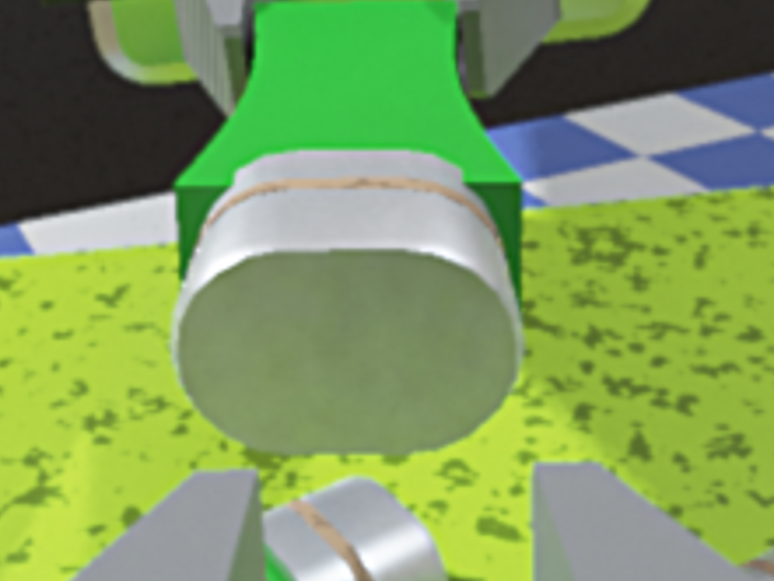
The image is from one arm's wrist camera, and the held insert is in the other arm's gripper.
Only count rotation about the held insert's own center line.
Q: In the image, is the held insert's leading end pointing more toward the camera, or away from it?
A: toward
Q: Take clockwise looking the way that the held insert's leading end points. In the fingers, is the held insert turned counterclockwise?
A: yes
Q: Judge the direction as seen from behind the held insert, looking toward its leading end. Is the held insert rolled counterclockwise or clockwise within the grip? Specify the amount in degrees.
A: counterclockwise, 6 degrees
